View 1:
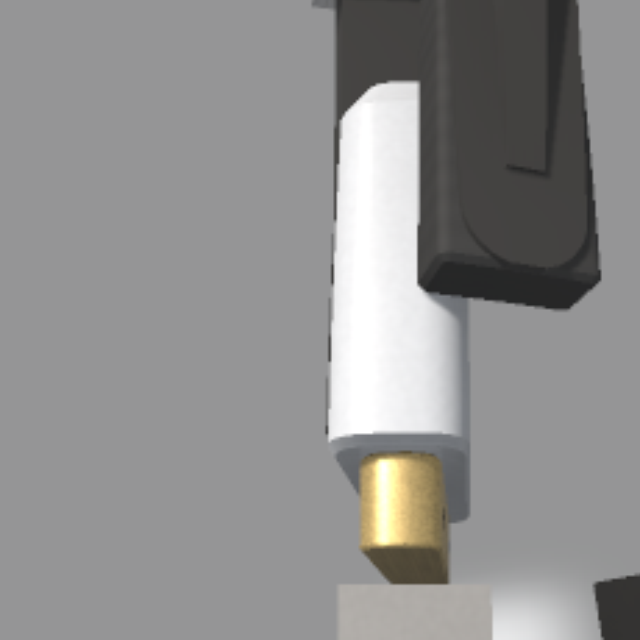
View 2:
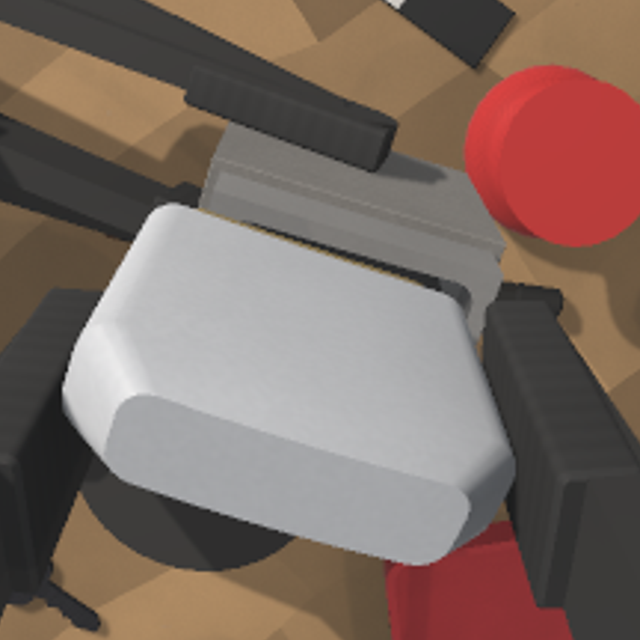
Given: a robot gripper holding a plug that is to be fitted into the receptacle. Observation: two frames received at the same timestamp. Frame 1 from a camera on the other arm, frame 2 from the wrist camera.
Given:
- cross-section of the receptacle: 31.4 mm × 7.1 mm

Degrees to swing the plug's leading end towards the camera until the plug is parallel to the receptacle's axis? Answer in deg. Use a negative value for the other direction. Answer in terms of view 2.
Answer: 0
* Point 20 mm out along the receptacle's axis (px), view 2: (351, 355)
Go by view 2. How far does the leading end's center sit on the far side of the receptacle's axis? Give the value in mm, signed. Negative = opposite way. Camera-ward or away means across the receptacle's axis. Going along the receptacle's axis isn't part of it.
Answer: -2.3
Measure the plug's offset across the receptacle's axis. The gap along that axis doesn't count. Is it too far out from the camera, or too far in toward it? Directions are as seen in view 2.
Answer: Too far in toward the camera, 2.3 mm.
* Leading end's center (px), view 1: (411, 571)
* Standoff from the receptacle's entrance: 2.5 mm
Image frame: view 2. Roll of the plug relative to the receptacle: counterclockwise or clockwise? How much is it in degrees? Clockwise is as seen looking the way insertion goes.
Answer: 2° clockwise
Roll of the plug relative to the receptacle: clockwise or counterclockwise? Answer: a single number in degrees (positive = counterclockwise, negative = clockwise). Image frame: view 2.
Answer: -2
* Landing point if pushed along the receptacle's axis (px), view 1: (411, 598)
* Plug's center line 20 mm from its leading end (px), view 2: (296, 345)
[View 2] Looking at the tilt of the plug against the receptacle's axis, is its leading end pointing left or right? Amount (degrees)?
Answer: 0°
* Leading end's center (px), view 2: (301, 269)
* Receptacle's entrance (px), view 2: (346, 279)
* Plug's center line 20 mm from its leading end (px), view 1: (412, 364)
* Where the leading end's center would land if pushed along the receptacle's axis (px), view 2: (301, 261)
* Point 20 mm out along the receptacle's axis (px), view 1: (419, 406)
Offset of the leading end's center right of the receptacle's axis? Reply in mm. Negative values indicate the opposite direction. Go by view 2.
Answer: -5.3
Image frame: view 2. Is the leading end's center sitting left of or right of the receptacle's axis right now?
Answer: Left
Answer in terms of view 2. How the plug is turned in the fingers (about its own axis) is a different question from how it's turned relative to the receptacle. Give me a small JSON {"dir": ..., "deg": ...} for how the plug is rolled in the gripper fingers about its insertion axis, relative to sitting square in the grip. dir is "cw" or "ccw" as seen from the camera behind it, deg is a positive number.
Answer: {"dir": "cw", "deg": 19}
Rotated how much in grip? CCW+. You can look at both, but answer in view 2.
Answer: -19°
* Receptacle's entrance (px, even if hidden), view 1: (419, 603)
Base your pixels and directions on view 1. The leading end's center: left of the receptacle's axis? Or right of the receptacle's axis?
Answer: Left
